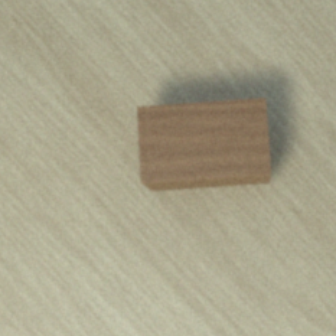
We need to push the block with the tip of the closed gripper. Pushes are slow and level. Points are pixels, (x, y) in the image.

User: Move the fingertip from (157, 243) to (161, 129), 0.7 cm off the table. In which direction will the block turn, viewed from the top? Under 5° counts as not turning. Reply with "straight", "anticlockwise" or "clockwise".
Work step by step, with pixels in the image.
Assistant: In the image, it goes mostly up.
The center of mass is at (206, 146). Projected to the push's height, it's at (208, 150).
The push's line passes left of the center of mass.
Pushing up, left of the center of mass, turns it clockwise.
Answer: clockwise
